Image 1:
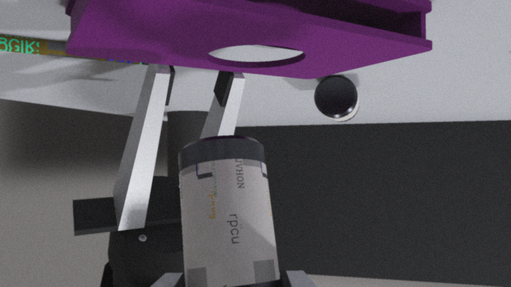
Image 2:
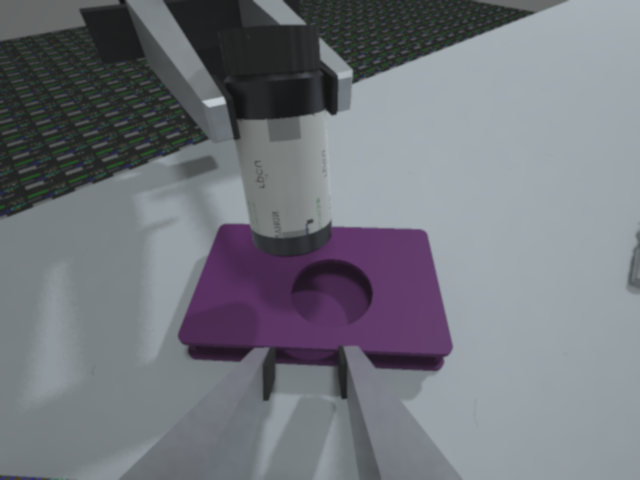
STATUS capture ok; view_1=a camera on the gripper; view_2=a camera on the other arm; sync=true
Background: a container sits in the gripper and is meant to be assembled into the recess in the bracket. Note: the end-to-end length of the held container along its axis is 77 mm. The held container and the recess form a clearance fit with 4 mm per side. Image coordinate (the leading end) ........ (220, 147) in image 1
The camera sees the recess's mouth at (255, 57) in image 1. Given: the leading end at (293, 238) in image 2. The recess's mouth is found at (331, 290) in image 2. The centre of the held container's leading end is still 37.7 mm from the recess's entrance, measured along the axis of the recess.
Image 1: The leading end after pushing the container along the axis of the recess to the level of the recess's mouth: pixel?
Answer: (219, 53)
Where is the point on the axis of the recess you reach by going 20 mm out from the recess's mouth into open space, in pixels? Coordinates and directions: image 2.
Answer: (331, 265)
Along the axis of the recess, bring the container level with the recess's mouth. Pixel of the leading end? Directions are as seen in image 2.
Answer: (298, 289)
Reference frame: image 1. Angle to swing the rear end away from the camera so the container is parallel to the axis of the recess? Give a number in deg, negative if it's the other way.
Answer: 17
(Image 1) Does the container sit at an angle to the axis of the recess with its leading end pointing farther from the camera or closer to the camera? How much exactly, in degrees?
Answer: 17° farther
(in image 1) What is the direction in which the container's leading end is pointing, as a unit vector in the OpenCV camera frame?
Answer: [-0.11, -0.95, 0.30]
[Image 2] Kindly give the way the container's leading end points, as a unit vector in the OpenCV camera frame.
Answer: [0.06, 0.88, 0.47]
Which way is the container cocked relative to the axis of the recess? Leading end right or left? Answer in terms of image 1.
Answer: left
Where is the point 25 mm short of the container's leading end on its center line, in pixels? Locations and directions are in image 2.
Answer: (286, 183)
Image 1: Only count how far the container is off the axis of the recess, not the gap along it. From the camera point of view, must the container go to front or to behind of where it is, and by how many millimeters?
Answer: To behind, 7.8 mm
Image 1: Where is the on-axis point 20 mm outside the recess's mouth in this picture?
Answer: (256, 105)
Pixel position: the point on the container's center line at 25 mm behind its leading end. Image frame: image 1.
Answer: (226, 210)
